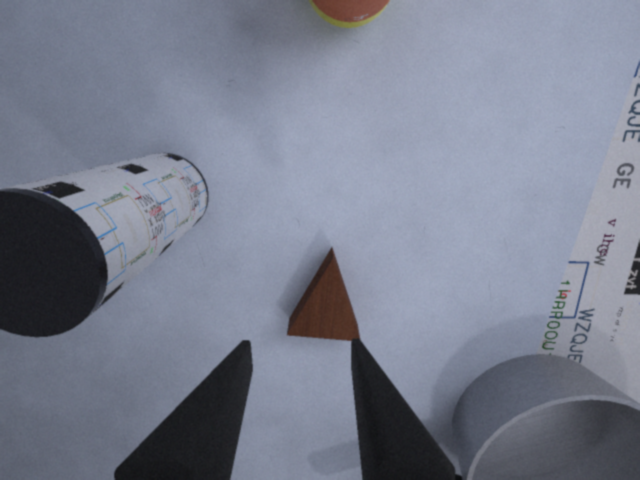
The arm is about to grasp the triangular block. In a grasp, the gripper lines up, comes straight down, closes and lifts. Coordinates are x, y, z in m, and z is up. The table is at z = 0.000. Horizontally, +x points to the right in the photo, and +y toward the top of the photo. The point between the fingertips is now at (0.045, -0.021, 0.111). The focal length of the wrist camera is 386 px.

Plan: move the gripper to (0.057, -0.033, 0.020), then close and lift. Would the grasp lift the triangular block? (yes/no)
yes
